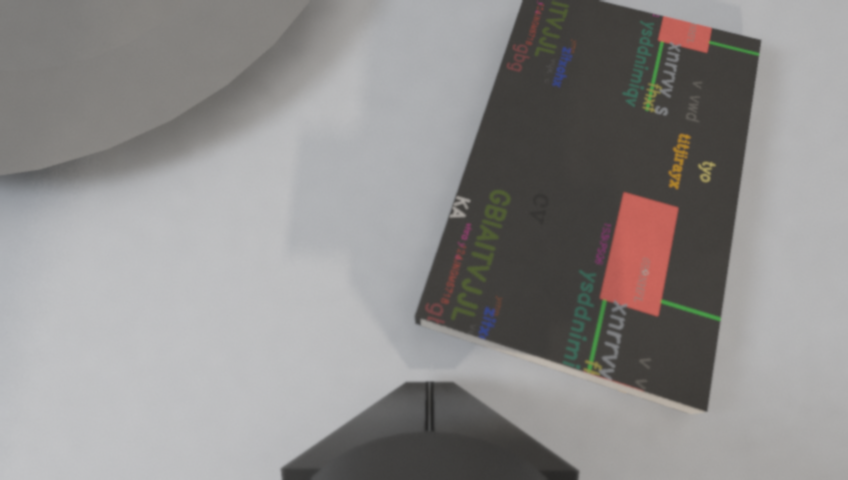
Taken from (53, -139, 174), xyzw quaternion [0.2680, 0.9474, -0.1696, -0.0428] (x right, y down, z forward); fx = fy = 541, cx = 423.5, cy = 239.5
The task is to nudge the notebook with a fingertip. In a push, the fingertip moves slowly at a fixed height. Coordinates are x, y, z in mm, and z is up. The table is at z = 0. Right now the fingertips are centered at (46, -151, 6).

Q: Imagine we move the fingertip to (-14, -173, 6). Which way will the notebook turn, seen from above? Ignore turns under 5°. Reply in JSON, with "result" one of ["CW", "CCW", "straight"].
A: {"result": "straight"}
